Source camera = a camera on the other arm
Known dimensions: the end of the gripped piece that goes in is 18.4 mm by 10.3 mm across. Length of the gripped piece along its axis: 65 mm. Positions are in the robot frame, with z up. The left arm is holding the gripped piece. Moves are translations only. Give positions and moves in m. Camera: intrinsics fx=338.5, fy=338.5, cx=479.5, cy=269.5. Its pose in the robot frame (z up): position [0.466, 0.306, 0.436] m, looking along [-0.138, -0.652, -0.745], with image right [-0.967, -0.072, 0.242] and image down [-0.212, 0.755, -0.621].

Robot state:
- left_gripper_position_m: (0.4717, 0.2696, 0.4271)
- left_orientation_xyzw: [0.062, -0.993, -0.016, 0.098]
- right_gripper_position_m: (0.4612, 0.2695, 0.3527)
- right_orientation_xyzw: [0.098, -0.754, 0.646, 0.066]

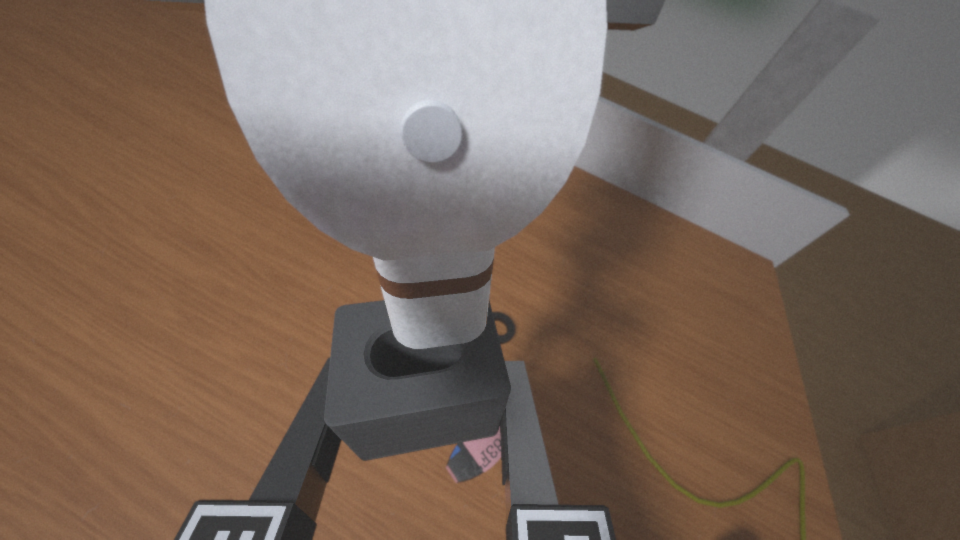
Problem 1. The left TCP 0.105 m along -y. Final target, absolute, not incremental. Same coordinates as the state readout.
(0.4717, 0.1646, 0.4271)
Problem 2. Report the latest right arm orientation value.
[0.098, -0.754, 0.646, 0.066]
